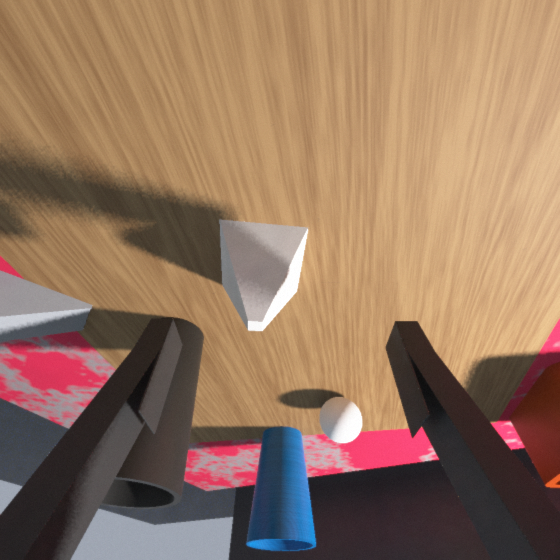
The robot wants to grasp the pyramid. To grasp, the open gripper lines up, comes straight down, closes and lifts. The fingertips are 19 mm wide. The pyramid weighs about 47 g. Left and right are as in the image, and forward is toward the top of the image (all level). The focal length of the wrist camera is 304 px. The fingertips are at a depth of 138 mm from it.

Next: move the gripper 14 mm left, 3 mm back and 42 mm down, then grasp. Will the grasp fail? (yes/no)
no

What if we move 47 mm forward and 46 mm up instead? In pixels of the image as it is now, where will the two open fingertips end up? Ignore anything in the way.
(85, 360) and (485, 365)

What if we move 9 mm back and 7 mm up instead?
(178, 357) and (388, 360)

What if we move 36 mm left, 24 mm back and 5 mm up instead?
(113, 370) and (306, 372)

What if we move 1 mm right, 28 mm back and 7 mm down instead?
(195, 354) and (375, 357)
